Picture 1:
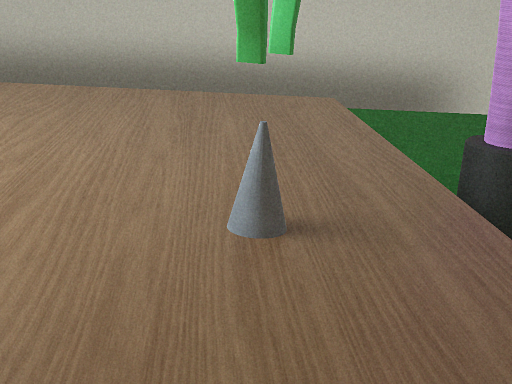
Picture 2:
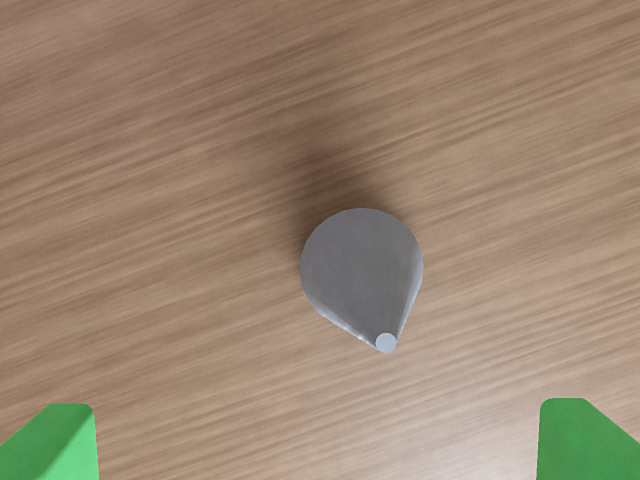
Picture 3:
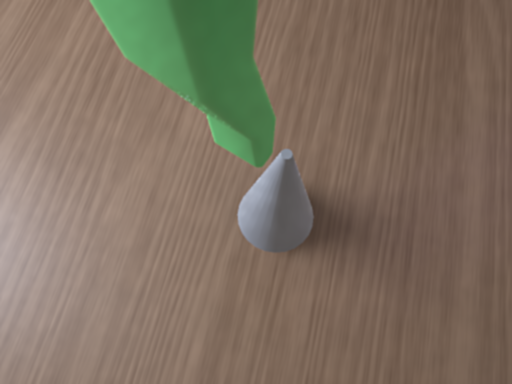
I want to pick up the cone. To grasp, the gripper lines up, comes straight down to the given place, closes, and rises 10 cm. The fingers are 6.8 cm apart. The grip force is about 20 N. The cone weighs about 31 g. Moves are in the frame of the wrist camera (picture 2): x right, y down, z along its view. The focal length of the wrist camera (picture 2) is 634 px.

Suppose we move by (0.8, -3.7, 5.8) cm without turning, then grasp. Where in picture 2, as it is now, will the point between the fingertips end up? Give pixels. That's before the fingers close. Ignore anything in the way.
(352, 223)

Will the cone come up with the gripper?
No

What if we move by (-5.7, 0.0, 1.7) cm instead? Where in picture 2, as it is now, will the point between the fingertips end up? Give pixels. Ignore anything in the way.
(2, 421)

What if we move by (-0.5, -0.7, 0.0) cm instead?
(282, 403)

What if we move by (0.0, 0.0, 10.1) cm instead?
(318, 344)

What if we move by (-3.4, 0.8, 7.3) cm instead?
(190, 390)

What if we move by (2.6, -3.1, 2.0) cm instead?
(455, 249)

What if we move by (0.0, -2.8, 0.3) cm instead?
(317, 270)

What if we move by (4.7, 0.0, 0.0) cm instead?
(623, 452)

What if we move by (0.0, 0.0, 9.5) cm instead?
(318, 347)
